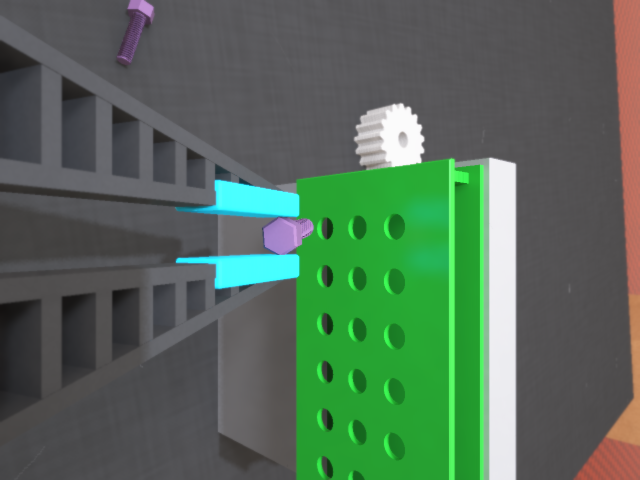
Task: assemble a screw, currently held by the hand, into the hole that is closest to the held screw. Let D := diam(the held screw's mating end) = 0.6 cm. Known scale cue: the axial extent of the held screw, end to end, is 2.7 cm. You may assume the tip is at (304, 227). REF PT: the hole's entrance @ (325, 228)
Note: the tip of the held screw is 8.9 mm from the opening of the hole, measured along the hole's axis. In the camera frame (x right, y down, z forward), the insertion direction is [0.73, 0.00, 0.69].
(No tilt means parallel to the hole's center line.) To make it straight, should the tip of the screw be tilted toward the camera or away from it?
The tip should be tilted 34° toward the camera.
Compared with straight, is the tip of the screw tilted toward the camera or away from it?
The tip is tilted 34° away from the camera.
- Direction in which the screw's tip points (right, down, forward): [0.22, -0.12, 0.97]
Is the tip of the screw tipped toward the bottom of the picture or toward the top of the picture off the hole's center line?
Up
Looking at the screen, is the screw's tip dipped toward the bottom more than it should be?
No
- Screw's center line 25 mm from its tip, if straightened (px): (238, 225)
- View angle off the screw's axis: 16°
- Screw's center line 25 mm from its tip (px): (281, 236)
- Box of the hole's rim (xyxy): [317, 217, 333, 240]
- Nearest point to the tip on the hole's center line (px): (304, 228)
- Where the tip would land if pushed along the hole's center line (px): (324, 227)
